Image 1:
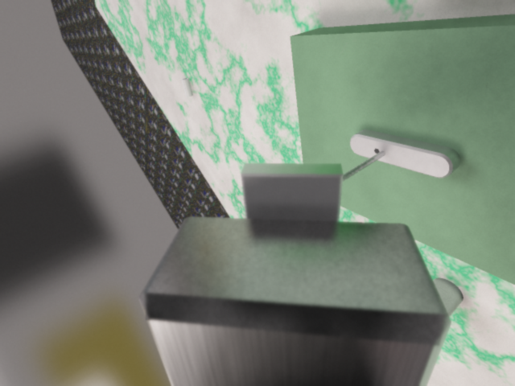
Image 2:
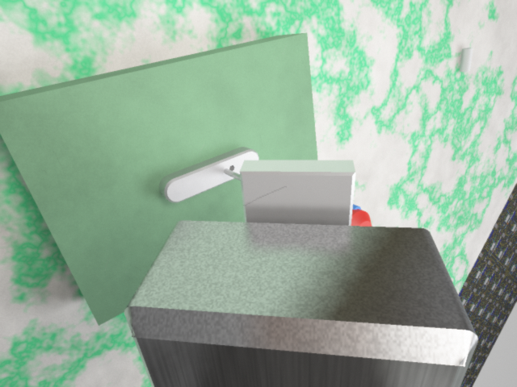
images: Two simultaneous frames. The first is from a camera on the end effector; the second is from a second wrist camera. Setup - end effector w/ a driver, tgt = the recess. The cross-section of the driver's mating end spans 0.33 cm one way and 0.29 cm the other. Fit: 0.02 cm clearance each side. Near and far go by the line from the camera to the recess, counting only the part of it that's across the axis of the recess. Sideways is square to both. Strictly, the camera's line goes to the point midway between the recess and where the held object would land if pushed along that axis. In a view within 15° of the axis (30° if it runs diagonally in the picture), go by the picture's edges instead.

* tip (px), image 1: [383, 153]
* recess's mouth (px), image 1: [376, 151]
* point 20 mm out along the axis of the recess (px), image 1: [355, 164]
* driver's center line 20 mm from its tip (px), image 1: [361, 166]
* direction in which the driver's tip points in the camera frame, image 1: [0.79, -0.43, 0.44]
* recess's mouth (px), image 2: [232, 168]
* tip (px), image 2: [225, 171]
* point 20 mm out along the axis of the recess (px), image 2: [250, 177]
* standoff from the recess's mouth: 0.2 mm
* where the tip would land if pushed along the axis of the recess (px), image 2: [225, 170]
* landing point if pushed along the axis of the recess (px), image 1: [383, 153]
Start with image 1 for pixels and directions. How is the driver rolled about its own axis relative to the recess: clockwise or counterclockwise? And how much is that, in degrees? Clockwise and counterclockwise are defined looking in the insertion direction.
Unclear from this view: probably between 29 degrees clockwise and 13 degrees counterclockwise. I'd look again from closer, or from another side.
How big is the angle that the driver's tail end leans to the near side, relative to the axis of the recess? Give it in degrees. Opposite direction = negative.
-1
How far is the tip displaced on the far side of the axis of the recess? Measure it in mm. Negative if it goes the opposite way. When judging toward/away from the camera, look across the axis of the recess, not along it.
-3.3
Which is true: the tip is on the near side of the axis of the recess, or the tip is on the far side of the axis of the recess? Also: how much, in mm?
near side, 3.3 mm
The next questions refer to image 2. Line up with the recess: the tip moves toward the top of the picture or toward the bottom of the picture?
up
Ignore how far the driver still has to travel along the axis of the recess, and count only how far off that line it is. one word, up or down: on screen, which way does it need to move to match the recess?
up
